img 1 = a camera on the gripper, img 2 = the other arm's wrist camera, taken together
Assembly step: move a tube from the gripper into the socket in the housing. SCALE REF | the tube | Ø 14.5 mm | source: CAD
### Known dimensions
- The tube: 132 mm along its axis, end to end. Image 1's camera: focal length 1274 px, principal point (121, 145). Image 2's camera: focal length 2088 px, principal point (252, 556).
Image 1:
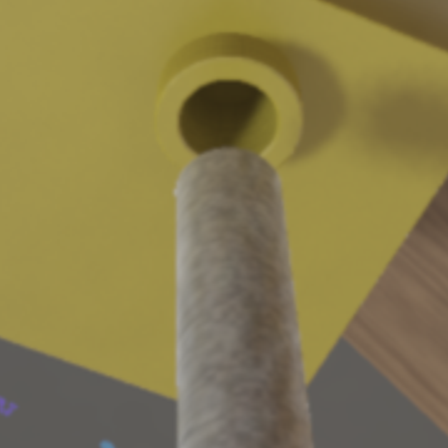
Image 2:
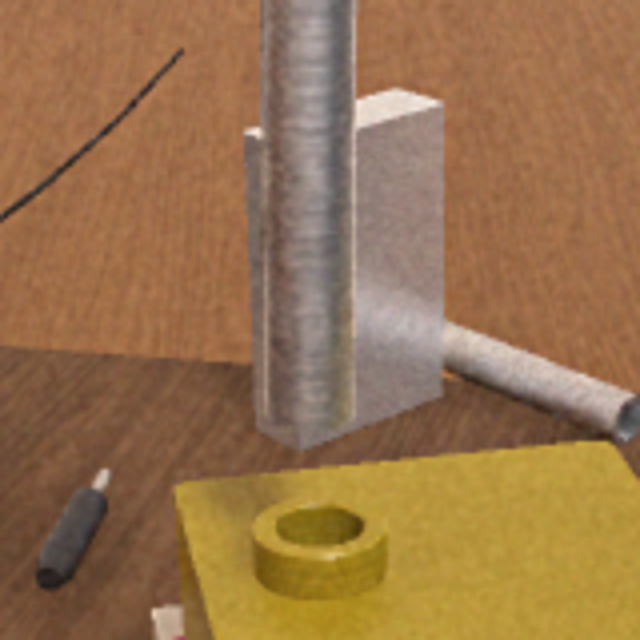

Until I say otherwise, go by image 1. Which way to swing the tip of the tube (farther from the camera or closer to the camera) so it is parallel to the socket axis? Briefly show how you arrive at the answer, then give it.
If it were straight, the tube would be seen about 34° from end-on
It's seen about 36° from end-on
Its rear end leans 36 - 34 = 2° farther from the camera, so its tip points closer to the camera
=> Farther

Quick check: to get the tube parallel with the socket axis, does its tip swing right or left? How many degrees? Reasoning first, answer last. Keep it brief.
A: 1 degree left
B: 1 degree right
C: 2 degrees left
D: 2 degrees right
Tip at (228, 191)
30 mm back along its center line: (238, 342)
If it were straight, that would be at (230, 332)
The difference has a component of 7.9 px right
At about 8.53 px/mm, that's 7.9 / 8.53 = 0.9 mm
Its rear end leans asin(0.9 / 30) = 2° that way, so its tip points left
=> D

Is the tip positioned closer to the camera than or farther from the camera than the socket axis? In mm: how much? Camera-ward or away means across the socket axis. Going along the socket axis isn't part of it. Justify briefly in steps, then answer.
Image 1: tip at (228, 191), socket at (228, 123)
Image 2: tip at (309, 414), socket at (319, 524)
Let g be the gap along the axis, d the offset away from image 1's camera, and s the offset to the right in image 1
s ≈ -0.1 mm
In image 1 it looks 9.3 mm out along the axis: 0.51 g + 0.86 d = 9.3
In image 2 it looks 17.9 mm out along the axis: 0.89 g + 0.27 d + 0.38 s = 17.9
Solving: g = 20.6 mm, d = -1.4 mm
=> Closer, 1.4 mm
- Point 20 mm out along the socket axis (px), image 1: (229, 197)
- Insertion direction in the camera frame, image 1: [0.06, -0.52, 0.85]
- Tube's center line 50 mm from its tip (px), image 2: (308, 108)
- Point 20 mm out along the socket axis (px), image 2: (316, 415)
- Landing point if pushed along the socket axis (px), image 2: (312, 527)
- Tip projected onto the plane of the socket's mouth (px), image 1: (227, 115)

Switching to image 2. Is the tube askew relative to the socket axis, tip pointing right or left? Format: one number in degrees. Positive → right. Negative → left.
-1

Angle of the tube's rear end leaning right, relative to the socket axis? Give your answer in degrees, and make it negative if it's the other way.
1

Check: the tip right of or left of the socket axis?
Left

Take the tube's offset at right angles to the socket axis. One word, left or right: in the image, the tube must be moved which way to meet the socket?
right
